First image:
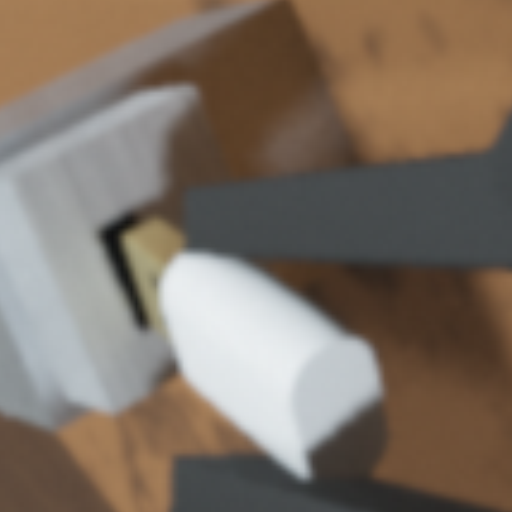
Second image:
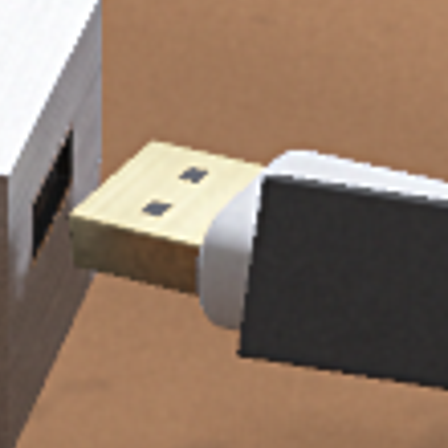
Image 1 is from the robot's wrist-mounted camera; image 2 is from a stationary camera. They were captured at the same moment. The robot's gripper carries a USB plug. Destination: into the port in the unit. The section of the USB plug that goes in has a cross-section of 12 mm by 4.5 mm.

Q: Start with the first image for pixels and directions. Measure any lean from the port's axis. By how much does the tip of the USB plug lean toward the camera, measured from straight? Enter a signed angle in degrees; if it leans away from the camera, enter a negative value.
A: 5°
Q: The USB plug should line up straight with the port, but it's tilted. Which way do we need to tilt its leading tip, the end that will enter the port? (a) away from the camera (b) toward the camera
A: a
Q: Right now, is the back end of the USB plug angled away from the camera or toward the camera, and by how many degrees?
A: Away from the camera, 5 degrees
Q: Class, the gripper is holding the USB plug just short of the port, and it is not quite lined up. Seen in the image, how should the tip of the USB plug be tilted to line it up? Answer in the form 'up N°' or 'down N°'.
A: down 18°
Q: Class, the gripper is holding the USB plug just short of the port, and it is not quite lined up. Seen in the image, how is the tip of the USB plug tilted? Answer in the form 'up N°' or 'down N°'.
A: up 18°
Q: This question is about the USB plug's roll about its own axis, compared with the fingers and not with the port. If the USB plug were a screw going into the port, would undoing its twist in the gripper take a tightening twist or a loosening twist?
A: It would take a tightening twist of 31 degrees.
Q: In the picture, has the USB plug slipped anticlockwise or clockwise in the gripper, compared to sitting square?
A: anticlockwise
